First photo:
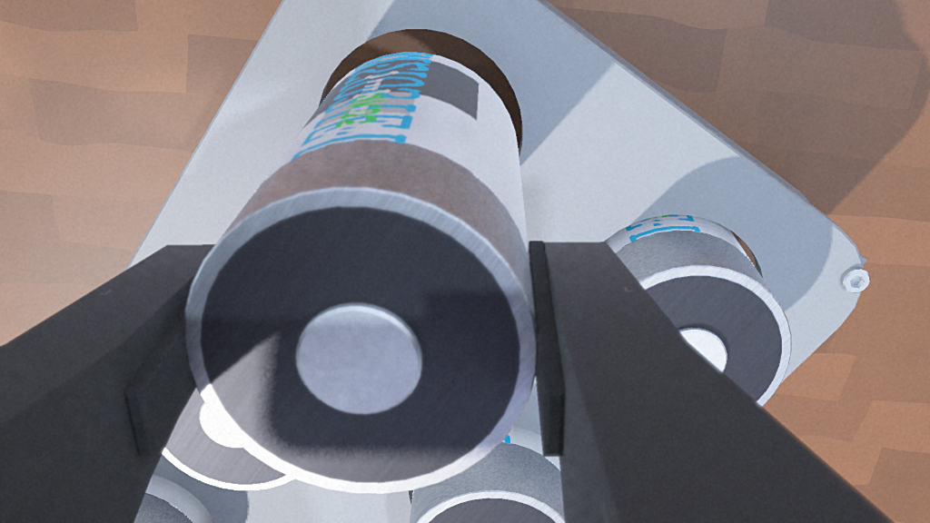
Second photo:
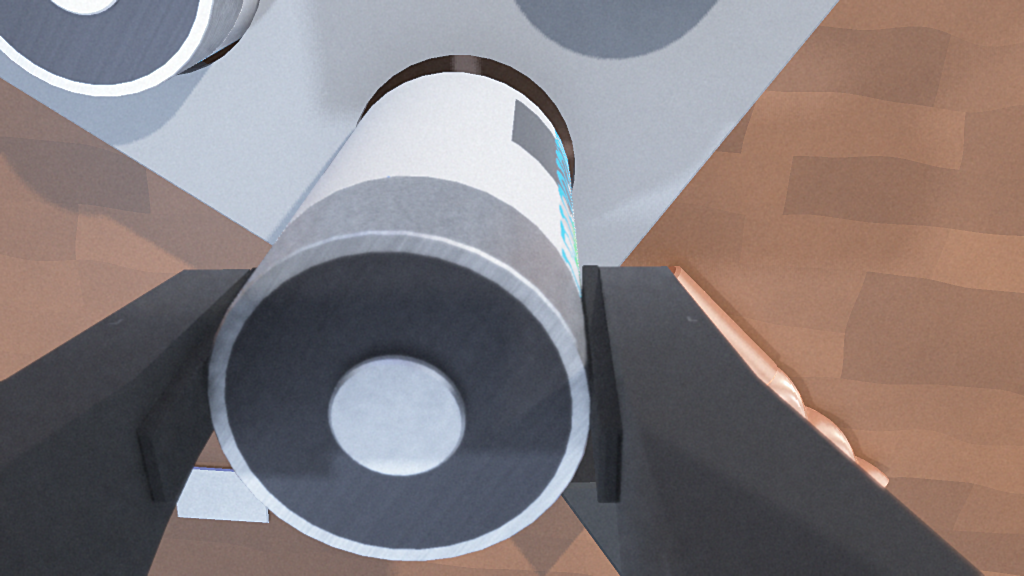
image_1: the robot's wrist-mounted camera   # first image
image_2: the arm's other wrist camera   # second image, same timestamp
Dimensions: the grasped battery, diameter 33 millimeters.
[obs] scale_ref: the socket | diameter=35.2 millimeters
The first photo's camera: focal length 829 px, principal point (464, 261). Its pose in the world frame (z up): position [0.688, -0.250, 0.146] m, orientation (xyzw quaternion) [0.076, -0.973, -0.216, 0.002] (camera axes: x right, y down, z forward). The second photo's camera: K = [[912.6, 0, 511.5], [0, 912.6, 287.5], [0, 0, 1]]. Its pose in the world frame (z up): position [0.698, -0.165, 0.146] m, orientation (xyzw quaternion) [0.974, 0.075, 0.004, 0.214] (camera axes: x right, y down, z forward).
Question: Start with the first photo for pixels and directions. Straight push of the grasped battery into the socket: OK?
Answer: Yes. It's lined up and straight, so guide it straight in.
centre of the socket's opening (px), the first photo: (419, 134)
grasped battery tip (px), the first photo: (414, 156)
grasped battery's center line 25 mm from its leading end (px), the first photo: (399, 213)
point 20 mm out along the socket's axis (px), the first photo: (408, 172)
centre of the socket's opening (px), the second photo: (462, 169)
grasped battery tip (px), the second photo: (457, 185)
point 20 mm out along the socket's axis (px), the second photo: (451, 212)
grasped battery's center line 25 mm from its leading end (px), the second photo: (440, 251)
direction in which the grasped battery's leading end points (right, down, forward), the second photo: [0.03, -0.42, 0.91]
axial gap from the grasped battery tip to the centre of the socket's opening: 10 mm
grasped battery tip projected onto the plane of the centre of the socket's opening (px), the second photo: (462, 165)
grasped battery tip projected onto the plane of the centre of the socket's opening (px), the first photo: (419, 138)
